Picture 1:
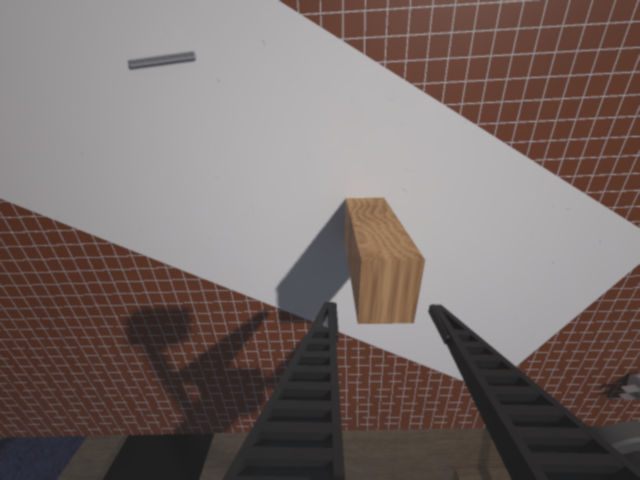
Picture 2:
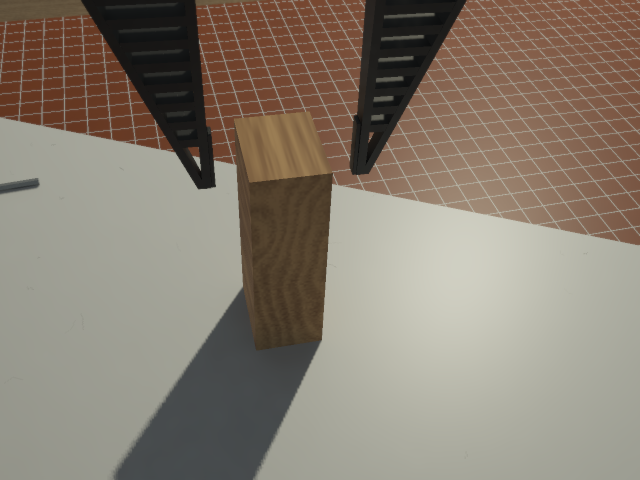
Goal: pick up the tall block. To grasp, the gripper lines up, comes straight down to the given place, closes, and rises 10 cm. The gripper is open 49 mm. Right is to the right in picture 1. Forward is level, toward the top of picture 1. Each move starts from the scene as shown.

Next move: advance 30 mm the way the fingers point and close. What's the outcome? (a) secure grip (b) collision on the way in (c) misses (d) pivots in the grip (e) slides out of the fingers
a

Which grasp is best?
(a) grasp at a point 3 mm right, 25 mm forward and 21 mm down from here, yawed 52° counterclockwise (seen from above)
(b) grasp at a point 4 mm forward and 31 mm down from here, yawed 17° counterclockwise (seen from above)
(b)

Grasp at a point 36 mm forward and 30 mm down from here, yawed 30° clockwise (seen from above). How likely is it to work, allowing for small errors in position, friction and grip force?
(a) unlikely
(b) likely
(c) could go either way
a

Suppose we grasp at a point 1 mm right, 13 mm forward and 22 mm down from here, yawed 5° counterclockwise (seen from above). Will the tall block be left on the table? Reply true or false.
false

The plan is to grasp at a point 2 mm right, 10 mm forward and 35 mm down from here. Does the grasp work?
Yes

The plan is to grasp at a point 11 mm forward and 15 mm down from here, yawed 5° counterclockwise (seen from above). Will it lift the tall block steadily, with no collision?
Yes
